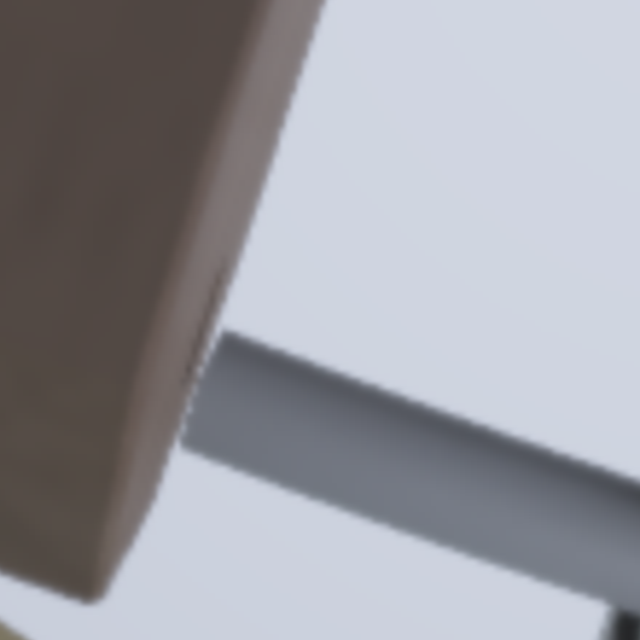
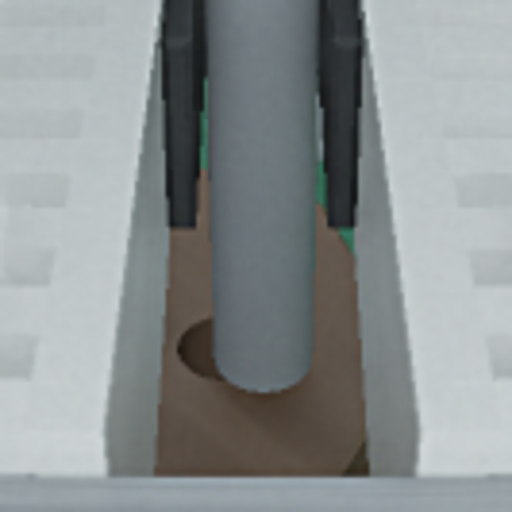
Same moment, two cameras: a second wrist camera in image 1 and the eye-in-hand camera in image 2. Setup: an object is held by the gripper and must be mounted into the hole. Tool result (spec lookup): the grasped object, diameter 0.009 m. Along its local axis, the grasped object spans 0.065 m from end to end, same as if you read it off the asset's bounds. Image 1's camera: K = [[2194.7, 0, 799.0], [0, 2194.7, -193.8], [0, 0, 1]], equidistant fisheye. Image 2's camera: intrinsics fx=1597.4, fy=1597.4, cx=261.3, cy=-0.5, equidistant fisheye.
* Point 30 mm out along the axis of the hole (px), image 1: [618, 457]
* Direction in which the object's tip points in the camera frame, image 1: [-0.94, -0.35, -0.06]
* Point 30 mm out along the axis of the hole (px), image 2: [222, 74]

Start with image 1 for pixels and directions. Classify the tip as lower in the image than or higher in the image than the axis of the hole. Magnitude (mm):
Lower, 4.3 mm

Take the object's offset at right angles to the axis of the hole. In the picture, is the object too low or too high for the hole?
It's too low in the picture.
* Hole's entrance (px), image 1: [204, 323]
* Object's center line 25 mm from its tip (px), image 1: [547, 515]
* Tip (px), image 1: [202, 388]
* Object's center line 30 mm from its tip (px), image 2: [262, 93]
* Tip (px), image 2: [263, 356]
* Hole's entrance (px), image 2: [227, 347]
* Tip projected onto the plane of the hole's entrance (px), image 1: [185, 382]
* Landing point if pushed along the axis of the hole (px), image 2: [263, 366]

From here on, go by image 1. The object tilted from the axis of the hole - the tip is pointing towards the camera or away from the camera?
Away

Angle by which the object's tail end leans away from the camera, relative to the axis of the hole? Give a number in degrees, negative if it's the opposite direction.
-3
